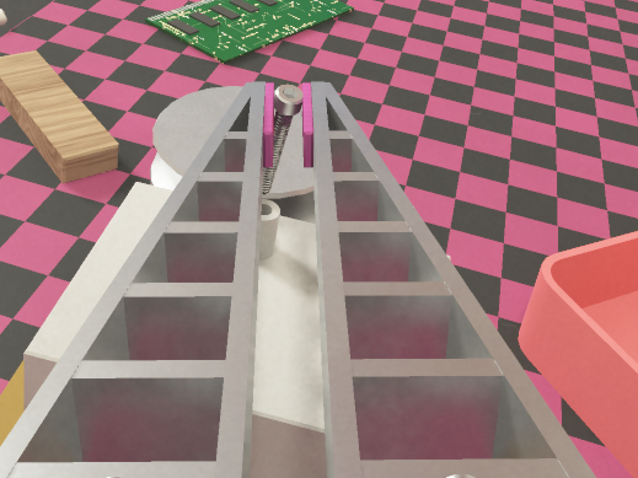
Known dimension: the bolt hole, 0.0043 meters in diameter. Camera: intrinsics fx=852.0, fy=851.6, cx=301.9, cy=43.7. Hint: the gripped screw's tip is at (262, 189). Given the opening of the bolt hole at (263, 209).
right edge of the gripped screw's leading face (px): (270, 191)
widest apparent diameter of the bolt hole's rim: 19 px
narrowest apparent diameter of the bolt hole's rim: 11 px
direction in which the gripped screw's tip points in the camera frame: [-0.22, 0.77, 0.60]
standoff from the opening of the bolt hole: 1.6 mm
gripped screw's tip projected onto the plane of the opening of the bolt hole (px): (261, 194)
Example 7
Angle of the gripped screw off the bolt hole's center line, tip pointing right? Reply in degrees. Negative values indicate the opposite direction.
-6
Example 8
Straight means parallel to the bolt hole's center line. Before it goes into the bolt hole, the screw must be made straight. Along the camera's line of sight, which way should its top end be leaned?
Away from the camera
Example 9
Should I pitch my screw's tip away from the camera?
No.
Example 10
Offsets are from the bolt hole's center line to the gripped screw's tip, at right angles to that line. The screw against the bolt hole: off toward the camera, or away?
away
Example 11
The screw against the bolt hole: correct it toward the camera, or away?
toward the camera
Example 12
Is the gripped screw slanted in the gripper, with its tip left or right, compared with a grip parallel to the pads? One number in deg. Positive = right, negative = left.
-12
